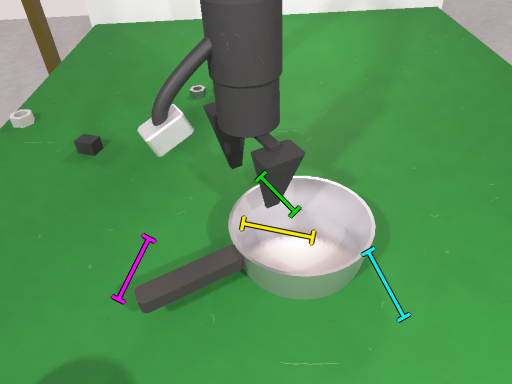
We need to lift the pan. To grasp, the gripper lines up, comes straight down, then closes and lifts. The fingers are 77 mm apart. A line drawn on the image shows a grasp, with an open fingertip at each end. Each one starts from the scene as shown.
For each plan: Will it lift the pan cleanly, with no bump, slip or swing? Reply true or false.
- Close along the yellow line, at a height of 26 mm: false
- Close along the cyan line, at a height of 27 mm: false
